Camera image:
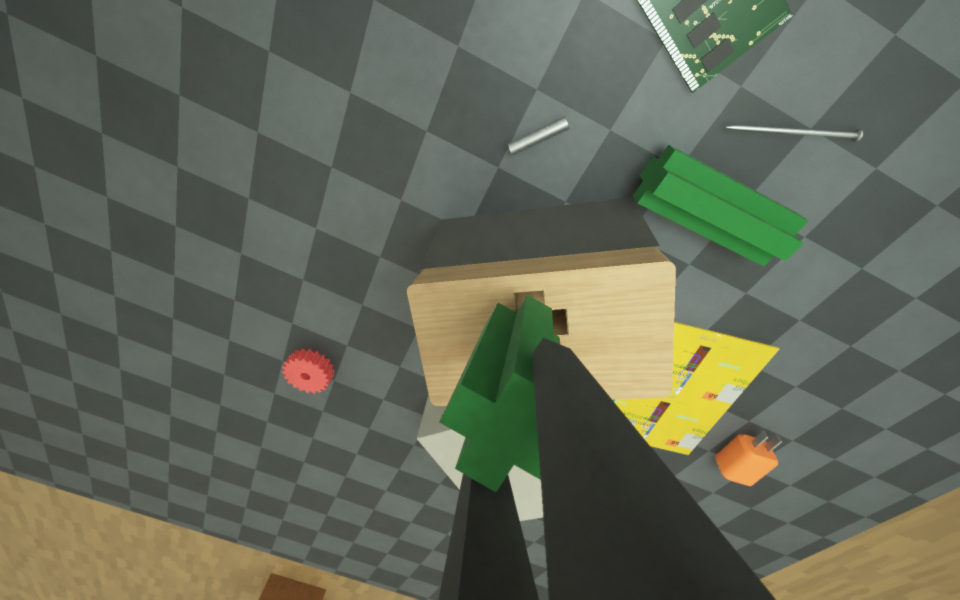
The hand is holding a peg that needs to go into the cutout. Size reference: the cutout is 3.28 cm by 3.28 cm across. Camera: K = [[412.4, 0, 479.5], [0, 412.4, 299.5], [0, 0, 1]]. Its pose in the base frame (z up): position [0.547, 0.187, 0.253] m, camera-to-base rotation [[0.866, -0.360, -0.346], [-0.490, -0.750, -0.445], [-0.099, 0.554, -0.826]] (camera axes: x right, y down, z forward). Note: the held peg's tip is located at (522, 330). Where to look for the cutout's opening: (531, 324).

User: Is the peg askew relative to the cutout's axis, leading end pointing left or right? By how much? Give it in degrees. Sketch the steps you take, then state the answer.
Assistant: Leading end at (522, 330)
50 mm back along its center line: (514, 374)
If it were straight, that would be at (516, 393)
The difference has a component of 3.0 px left
At about 2.9 px/mm, that's 3.0 / 2.9 = 1.0 mm
Its rear end leans asin(1.0 / 50) = 1° that way, so its leading end points right
=> Right, 1°

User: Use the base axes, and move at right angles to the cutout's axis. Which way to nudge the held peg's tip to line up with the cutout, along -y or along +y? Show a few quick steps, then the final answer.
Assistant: Move right ≈ 4.3 mm, along [0.88, -0.48, 0.03]
Move to the far side ≈ -0.8 mm, along [-0.47, -0.86, 0.21]
y: 4.3 × -0.48 + -0.8 × -0.86 = -1.4 mm
=> -y

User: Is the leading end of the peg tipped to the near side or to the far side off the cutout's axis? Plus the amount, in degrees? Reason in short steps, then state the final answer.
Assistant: If it were straight, the peg would be seen about 26° from end-on
It's seen about 18° from end-on
Its rear end leans 26 - 18 = 8° to the near side, so its leading end points to the far side
=> Far side, 8°

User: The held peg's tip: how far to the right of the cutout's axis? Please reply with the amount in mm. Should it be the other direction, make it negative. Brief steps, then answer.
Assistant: Leading end at (522, 330), cutout at (531, 324)
Gap along the axis ≈ 5.5 mm
Pushed straight in, it lands at (522, 325)
Its miss has a component of 9.2 px left
Scale that way ≈ 2.13 px/mm
Offset = 9.2 / 2.13 = 4.3 mm
=> -4.3

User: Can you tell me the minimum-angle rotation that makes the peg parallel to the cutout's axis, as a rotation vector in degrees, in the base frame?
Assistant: [8, -3, 0]

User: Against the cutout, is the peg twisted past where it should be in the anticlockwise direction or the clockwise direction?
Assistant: clockwise

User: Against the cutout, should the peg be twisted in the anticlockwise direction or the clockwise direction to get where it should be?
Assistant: anticlockwise

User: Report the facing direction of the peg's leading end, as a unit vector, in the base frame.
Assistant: [-0.12, -0.33, -0.94]

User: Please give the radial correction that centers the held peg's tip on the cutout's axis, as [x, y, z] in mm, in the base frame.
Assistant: [4.1, -1.4, 0.0]
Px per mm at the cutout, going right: 2.1
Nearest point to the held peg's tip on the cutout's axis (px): (531, 329)
